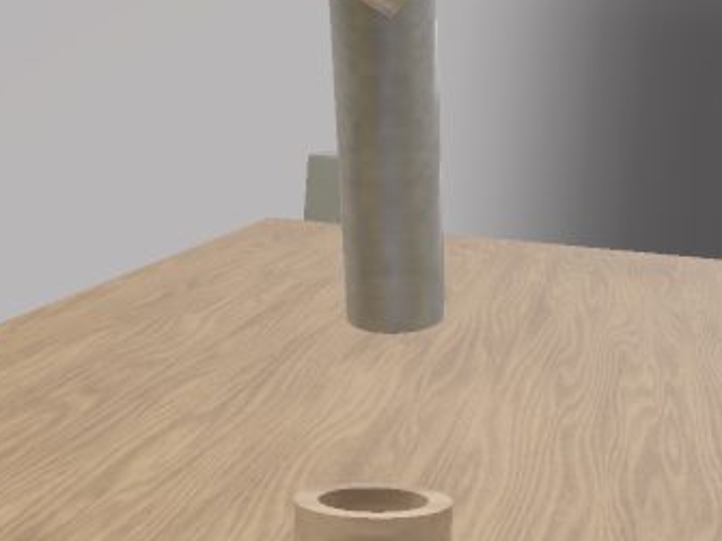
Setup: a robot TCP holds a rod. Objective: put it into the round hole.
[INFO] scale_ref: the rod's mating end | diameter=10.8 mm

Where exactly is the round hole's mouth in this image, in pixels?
[373, 499]

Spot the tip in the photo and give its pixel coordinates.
[396, 315]

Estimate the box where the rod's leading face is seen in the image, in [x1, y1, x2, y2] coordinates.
[347, 298, 445, 333]

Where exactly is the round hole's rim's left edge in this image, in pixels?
[317, 498]

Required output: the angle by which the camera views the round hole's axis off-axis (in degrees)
77.2

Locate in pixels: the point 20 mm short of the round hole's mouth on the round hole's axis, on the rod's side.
[377, 302]

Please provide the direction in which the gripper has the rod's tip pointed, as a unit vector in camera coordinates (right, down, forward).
[0.04, 0.89, 0.45]

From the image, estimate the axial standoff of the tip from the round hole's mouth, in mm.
16.4

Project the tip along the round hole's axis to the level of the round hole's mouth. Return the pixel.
[393, 462]

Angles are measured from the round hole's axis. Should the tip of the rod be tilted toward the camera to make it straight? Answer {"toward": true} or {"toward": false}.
{"toward": true}

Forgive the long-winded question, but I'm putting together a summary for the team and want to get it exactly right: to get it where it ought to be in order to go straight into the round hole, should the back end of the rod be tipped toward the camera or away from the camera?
Away

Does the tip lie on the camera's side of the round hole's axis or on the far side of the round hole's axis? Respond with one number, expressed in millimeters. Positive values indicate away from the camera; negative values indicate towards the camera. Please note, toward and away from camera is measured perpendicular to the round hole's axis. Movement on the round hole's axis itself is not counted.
19.0

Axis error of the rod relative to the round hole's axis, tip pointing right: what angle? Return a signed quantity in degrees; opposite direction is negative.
3.6

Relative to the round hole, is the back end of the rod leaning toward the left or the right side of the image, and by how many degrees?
Toward the left side, 3.6 degrees
